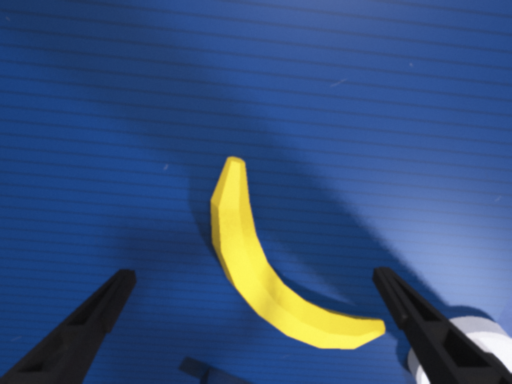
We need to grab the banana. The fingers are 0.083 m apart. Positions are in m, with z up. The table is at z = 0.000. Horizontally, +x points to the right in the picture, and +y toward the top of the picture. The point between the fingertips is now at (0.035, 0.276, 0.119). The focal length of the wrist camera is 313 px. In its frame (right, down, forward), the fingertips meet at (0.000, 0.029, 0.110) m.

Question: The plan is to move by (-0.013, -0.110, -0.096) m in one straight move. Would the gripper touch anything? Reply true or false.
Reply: true

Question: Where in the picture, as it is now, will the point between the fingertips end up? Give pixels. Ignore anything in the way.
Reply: (237, 312)

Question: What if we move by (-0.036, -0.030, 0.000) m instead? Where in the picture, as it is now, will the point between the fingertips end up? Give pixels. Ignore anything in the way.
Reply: (162, 338)

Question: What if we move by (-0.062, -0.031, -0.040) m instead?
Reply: (131, 276)
